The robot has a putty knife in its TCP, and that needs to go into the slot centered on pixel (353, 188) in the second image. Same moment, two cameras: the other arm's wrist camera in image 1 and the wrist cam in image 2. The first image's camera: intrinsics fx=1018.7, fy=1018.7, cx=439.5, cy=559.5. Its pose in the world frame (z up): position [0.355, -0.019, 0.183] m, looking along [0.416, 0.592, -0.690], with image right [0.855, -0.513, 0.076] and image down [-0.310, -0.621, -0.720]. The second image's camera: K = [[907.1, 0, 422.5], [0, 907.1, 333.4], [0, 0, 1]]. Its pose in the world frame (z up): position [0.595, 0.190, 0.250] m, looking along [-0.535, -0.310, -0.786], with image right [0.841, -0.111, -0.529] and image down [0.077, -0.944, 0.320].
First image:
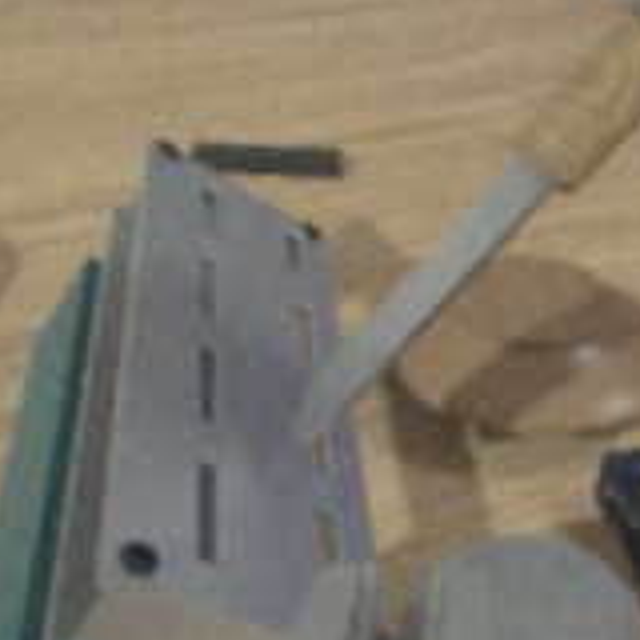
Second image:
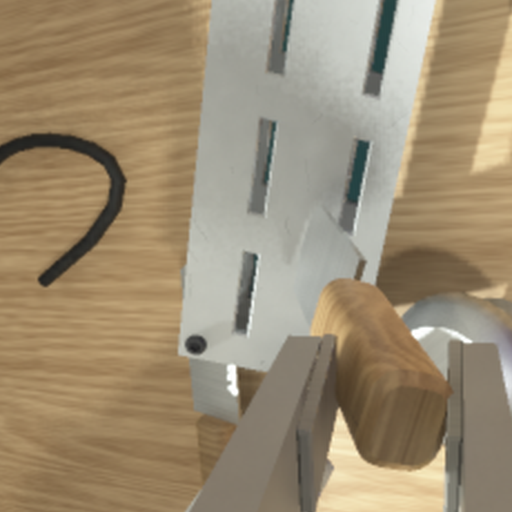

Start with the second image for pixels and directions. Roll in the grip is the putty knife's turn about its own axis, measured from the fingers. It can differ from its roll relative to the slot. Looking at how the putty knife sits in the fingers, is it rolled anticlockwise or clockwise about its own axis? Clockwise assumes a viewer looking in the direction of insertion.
Clockwise
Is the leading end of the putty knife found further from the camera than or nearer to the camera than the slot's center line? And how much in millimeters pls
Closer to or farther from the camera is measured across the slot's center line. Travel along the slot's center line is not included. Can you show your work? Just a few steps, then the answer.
The second image: leading end at x=304, y=241, slot at x=353, y=188
The first image: leading end at x=294, y=432, slot at x=316, y=429
Let g be the gap along the axis, d the offset away from the second image's camera, and s the offset to the right in the second image
s ≈ -9.1 mm
In the second image it looks 18.2 mm out along the axis: 0.36 g + 0.93 d + 0.04 s = 18.2
In the first image it looks -3.2 mm out along the axis: 0.88 g - 0.46 d + 0.15 s = -3.2
Solving: g = 6.9 mm, d = 17.3 mm
Answer: Further, 17.3 mm
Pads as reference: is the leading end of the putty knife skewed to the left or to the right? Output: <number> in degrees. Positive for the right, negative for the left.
-16
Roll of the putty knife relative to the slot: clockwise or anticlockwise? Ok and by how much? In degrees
Clockwise, 7°
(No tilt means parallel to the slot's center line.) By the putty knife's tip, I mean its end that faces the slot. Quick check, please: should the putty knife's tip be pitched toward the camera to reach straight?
Yes
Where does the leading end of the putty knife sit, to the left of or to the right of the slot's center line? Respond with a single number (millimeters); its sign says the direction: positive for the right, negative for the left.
-9.1
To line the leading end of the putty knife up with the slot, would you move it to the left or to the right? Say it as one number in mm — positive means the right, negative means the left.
9.1
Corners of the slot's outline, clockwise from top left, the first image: x=304, y=390, x=319, y=397, x=329, y=472, x=312, y=465
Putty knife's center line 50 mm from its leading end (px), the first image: x=462, y=251
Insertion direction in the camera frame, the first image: [-0.58, 0.64, 0.50]
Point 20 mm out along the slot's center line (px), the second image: x=347, y=214
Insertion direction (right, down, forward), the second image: [0.02, -0.49, 0.87]
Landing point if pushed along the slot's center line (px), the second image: x=308, y=231
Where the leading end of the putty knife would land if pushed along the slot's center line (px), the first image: x=277, y=455
